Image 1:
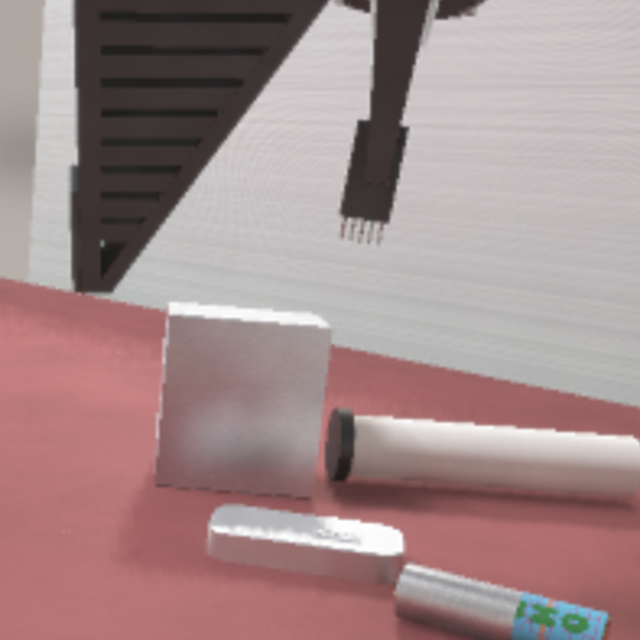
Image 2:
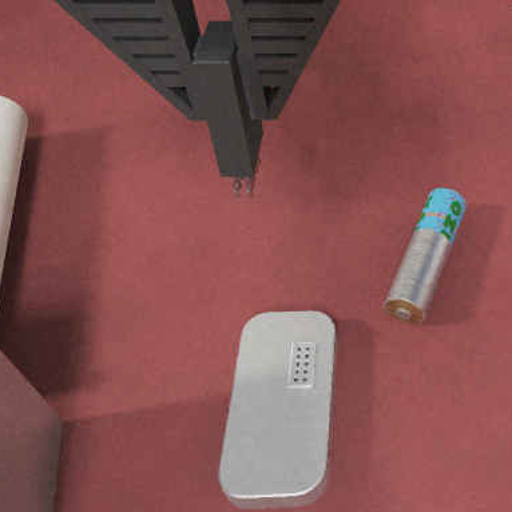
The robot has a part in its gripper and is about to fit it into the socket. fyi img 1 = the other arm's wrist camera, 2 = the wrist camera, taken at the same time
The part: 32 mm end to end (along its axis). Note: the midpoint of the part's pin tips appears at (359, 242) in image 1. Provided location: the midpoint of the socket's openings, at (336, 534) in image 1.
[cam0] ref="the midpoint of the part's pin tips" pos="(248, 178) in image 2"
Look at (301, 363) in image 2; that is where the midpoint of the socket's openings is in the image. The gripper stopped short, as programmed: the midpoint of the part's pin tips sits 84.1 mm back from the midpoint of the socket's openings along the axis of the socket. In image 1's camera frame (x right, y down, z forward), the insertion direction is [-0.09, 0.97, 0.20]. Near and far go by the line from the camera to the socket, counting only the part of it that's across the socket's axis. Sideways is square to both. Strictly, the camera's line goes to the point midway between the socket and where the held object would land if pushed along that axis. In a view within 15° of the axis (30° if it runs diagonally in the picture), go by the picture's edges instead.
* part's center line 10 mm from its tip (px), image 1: (366, 206)
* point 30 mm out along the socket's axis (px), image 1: (349, 434)
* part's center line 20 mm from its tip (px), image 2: (231, 98)
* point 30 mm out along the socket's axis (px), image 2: (287, 308)
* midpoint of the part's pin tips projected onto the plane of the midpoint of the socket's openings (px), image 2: (301, 375)
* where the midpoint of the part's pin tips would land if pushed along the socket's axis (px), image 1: (323, 532)

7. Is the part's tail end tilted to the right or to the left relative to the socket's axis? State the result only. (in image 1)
right

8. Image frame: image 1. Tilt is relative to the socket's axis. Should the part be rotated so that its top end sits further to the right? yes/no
no

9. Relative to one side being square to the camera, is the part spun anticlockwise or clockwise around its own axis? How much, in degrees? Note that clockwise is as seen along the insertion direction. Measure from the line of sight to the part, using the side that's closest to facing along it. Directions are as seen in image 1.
Can't tell exactly from this view: somewhere between 33° clockwise and 5° anticlockwise. I'd look again from closer, or from another side.

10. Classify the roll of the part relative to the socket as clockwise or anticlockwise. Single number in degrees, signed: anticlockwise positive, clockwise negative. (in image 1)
0

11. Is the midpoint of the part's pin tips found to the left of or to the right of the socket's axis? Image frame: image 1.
left

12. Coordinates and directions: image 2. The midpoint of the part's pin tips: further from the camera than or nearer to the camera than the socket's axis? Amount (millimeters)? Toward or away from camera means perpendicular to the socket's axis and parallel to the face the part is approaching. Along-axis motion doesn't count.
3.7 mm nearer

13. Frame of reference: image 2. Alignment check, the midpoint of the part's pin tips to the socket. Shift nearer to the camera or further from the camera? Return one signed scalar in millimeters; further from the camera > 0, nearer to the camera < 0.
+3.7
